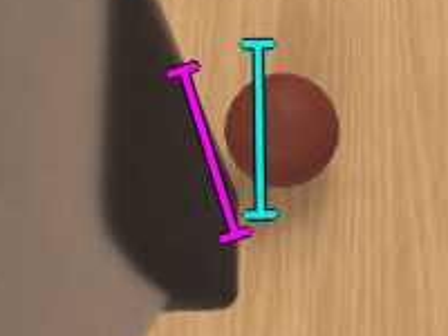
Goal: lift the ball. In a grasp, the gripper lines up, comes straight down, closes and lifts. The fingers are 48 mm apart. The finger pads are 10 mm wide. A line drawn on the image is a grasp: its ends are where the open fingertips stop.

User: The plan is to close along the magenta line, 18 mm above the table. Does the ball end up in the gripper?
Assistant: No.
